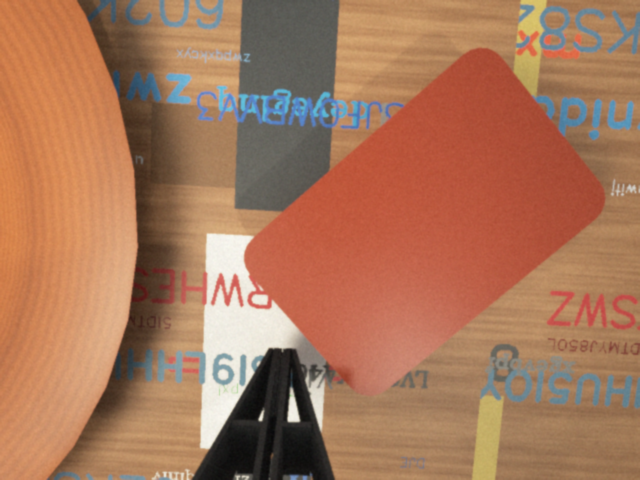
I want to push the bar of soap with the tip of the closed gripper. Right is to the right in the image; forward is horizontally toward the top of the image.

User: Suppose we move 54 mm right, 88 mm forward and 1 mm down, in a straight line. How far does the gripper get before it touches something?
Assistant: About 9 mm

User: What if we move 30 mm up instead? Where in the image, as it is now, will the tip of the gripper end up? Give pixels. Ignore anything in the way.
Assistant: (272, 415)

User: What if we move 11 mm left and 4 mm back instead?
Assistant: (248, 378)

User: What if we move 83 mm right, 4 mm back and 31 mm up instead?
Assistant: (606, 430)
